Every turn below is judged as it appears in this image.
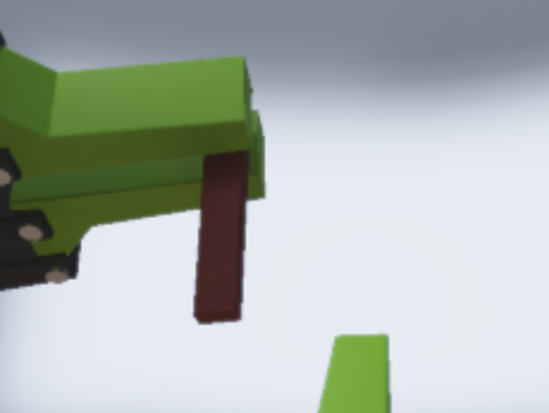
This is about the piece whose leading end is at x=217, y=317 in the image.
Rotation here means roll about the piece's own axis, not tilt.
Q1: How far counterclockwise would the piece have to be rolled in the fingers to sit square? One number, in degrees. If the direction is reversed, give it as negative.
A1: -4
